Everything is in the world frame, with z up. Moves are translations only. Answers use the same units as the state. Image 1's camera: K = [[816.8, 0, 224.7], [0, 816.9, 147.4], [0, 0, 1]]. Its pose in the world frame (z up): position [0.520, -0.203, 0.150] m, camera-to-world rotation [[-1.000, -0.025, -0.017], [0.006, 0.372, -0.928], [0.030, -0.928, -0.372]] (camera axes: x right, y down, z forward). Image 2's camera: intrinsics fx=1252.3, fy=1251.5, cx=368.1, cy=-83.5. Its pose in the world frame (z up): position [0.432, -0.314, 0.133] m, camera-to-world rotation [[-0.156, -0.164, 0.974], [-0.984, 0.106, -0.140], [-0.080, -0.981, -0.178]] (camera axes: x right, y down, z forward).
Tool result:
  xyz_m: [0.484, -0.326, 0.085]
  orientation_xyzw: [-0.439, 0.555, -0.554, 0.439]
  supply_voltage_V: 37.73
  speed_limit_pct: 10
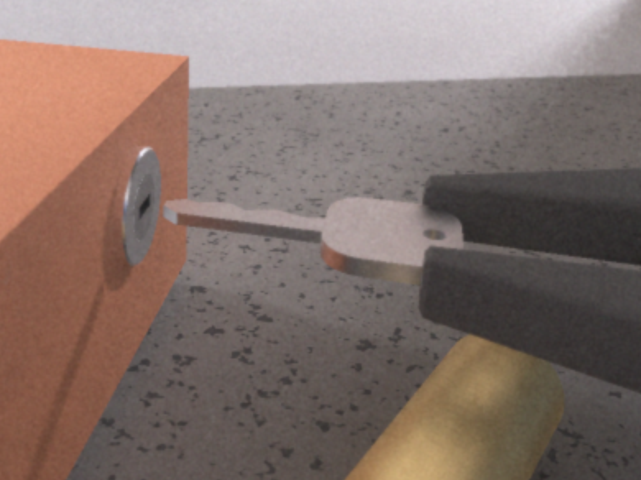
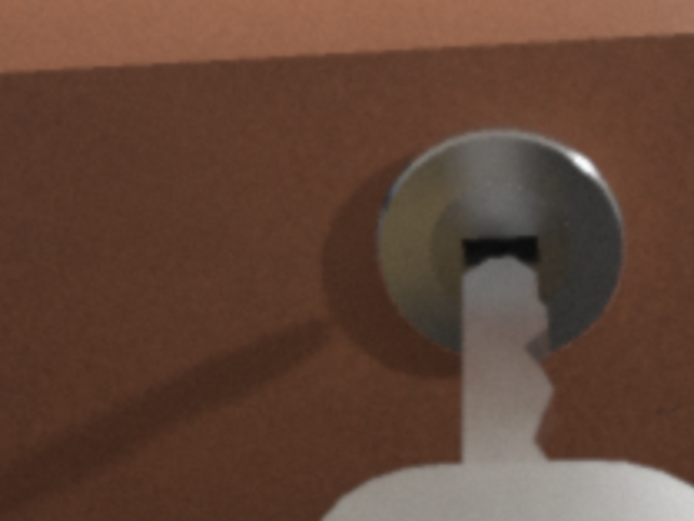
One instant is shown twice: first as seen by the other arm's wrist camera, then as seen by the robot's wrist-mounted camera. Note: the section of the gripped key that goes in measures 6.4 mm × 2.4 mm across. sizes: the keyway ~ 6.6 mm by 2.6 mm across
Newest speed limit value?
10%

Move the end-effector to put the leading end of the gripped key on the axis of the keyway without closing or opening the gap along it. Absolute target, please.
[0.484, -0.326, 0.085]

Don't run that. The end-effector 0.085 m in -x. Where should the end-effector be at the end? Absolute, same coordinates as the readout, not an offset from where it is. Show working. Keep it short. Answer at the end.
Now at [0.484, -0.326, 0.085]
Move by [-0.085, 0.000, 0.000]
x: 0.484 - 0.085 = 0.399
y: -0.326 + 0.000 = -0.326
z: 0.085 + 0.000 = 0.085
Final answer: [0.399, -0.326, 0.085]
